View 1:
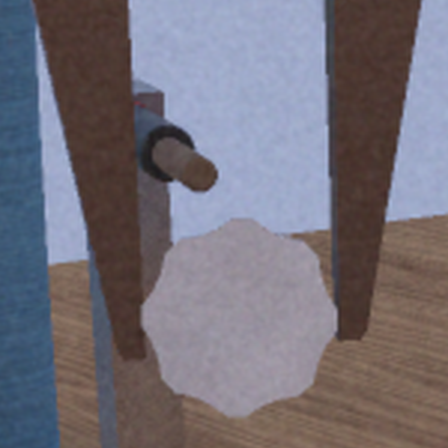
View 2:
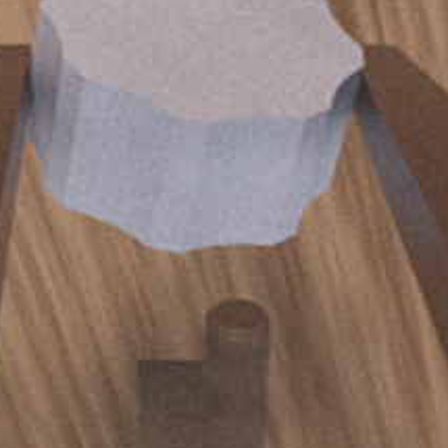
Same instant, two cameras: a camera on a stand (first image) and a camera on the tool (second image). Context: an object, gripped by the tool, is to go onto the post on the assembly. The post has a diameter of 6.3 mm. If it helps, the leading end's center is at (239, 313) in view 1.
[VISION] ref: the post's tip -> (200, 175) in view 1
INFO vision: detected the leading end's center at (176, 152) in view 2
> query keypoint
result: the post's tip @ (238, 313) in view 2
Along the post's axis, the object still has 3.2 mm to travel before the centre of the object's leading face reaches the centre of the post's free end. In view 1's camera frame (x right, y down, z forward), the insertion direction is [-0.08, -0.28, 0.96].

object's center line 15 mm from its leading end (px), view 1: (239, 317)
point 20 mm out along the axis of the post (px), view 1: (217, 186)
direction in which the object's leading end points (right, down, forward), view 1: [0.07, -0.18, 0.98]
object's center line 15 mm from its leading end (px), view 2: (200, 37)
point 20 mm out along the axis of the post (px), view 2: (246, 129)
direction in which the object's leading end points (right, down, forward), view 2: [-0.15, 0.85, 0.51]
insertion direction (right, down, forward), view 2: [0.00, 0.91, 0.42]
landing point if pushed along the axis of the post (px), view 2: (175, 176)
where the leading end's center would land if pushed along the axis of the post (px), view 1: (236, 311)
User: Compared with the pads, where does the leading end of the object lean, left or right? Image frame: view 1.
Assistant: right
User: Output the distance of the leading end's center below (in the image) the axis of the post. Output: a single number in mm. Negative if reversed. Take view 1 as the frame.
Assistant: 24.3
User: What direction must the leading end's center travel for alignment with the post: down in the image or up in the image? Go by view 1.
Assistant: up
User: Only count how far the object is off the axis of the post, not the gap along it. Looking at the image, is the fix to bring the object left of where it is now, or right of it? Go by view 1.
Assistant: The fix is to bring it left.
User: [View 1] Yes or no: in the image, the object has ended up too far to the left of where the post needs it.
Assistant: No
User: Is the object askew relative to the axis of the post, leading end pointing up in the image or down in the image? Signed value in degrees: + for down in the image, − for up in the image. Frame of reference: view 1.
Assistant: 6
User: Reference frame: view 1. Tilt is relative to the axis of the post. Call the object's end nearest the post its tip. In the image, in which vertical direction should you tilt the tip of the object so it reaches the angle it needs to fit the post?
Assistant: Up
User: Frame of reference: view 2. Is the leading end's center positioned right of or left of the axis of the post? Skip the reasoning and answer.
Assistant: left
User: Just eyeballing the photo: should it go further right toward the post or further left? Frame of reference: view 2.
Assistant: It should go further right.
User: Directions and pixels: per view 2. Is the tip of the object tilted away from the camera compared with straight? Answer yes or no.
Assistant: yes
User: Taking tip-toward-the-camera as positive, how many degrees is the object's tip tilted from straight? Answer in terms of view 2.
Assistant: -6 degrees
